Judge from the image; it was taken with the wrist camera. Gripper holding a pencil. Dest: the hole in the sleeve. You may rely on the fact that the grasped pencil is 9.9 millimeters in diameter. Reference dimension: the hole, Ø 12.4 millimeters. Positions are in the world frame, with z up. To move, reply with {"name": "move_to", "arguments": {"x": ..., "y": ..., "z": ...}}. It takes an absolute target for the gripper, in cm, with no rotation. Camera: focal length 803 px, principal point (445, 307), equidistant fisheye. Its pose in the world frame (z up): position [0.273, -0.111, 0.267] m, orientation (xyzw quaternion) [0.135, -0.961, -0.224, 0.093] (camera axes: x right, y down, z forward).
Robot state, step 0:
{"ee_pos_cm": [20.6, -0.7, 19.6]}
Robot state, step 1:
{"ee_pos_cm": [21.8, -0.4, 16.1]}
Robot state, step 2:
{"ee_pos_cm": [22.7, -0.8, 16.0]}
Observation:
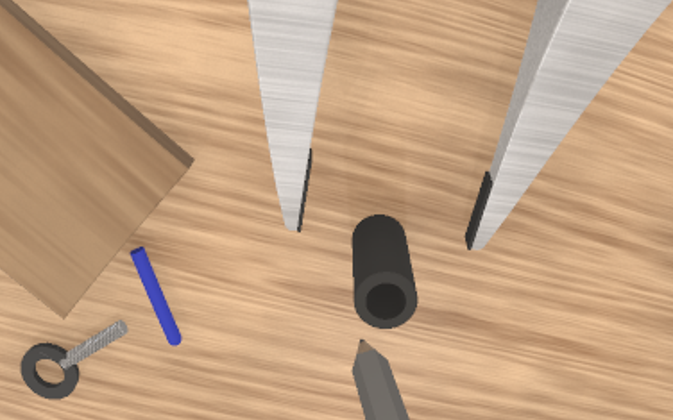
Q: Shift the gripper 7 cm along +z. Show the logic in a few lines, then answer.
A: Now at [22.7, -0.8, 16.0]
Move by [0.0, 0.0, 7.0]
x: 22.7 + 0.0 = 22.7
y: -0.8 + 0.0 = -0.8
z: 16.0 + 7.0 = 23.0
So: {"name": "move_to", "arguments": {"x": 22.7, "y": -0.8, "z": 23.0}}
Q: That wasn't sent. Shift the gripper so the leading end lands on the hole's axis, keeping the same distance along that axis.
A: {"name": "move_to", "arguments": {"x": 21.9, "y": -1.0, "z": 16.0}}
